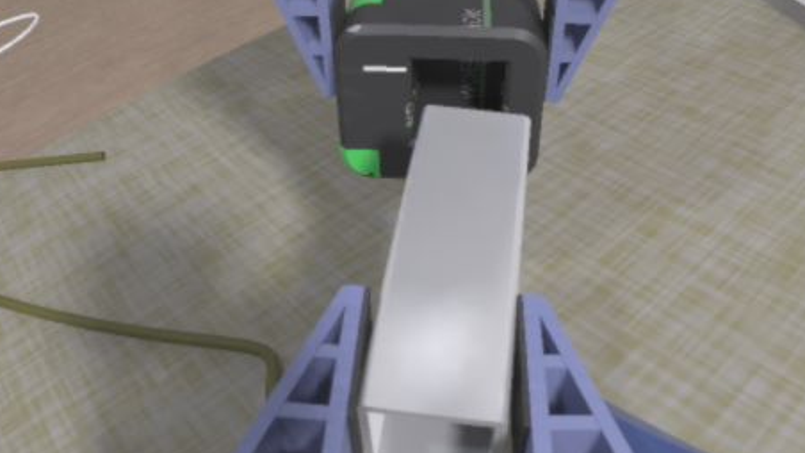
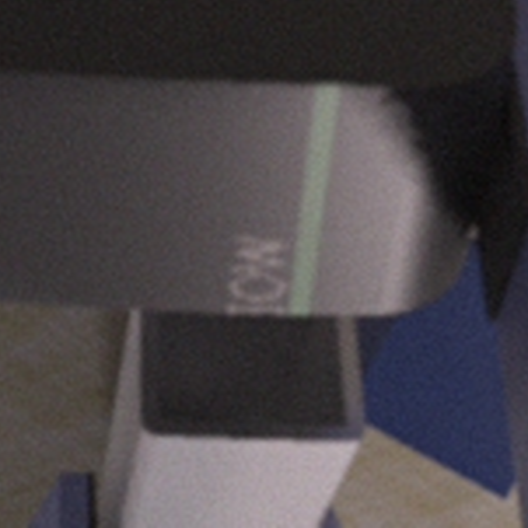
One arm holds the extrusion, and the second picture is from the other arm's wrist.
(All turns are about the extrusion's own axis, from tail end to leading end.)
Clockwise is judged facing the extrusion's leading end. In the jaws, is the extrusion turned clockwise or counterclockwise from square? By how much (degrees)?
0 degrees
